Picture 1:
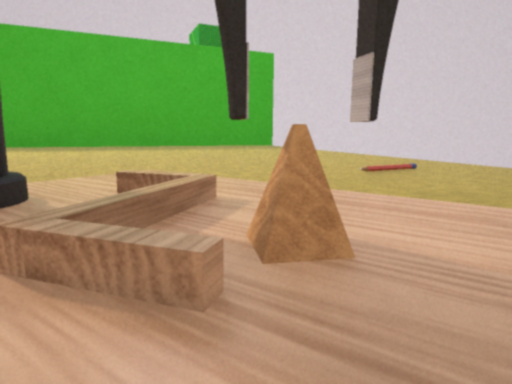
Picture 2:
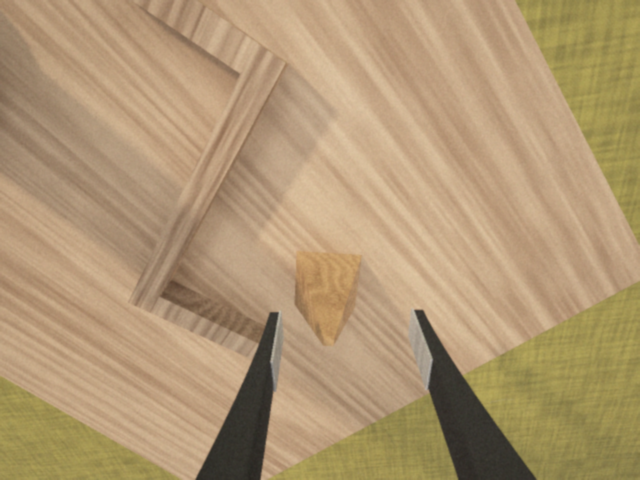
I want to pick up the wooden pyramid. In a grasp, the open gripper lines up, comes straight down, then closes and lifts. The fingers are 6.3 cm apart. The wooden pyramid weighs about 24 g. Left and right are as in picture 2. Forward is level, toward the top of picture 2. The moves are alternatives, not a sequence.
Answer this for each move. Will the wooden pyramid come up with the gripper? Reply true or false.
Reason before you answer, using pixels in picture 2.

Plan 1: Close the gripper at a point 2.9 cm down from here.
Open fingertips: (287, 290) and (397, 288)
Their height above the table: 3.2 cm
Way in: clear.
The fingers overlap it by 1.9 cm from their tips.
Width at the pads: 2.2 cm
Once gripped, the pads press on it about 20° from head-on.
Weight: about 24 g
Center of mass: (327, 295), 0.8 cm horizontally from the middle of where it's gripped
The pads can hold that.
Answer: true

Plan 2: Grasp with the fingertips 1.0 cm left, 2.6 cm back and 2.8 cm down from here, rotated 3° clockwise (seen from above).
Open fingertips: (272, 324) and (377, 327)
Their height above the table: 3.2 cm
Way in: clear.
The fingers overlap it by 2.6 cm from their tips.
Width at the pads: 2.1 cm
Once gripped, the pads press on it about 20° from head-on.
Weight: about 24 g
Center of mass: (327, 295), 0.7 cm horizontally from the middle of where it's gripped
The pads can hold that.
Answer: true

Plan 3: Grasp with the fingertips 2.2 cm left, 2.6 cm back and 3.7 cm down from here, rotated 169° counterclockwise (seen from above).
Open fingertips: (255, 310) and (355, 323)
Their height above the table: 2.4 cm
Way in: clear.
The fingers overlap it by 2.8 cm from their tips.
Width at the pads: 2.7 cm
Once gripped, the pads press on it about 20° from head-on.
Weight: about 24 g
Center of mass: (327, 295), 0.9 cm horizontally from the middle of where it's gripped
The pads can hold that.
Answer: true
